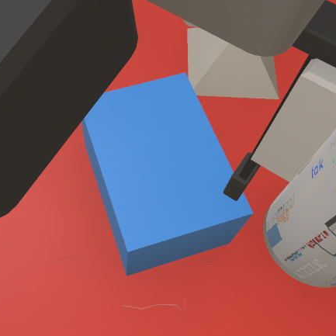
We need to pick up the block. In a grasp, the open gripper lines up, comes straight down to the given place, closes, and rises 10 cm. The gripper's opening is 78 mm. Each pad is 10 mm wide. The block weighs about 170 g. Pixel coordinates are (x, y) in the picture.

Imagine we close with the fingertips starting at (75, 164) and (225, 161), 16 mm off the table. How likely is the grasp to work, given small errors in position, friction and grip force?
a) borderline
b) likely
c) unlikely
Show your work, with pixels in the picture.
Way in: clear.
The fingers overlap it by 27 mm from their tips.
Width at the pads: 60 mm
Once gripped, the pads press on it about 15° from head-on.
Weight: about 170 g
Center of mass: (155, 173), 10 mm horizontally from the middle of where it's gripped
The pads can hold that.
Answer: b
